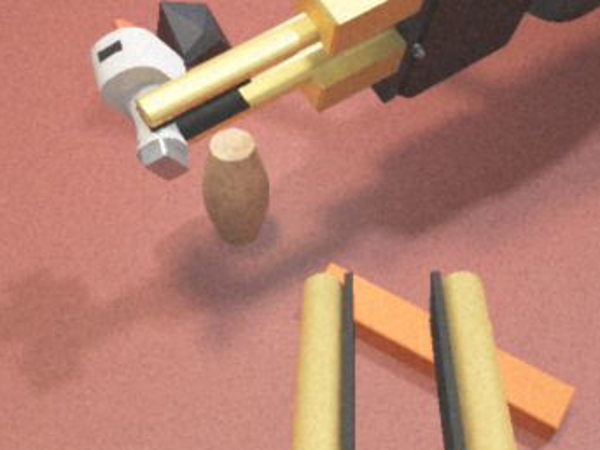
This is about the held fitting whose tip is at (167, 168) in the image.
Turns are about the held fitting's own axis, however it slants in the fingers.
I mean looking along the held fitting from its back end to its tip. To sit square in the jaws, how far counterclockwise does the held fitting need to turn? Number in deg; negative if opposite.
29.4

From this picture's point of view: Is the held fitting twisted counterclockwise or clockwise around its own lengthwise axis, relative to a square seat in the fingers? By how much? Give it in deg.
29.4 degrees counterclockwise

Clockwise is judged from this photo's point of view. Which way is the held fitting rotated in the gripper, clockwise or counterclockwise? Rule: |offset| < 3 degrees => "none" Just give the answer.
counterclockwise
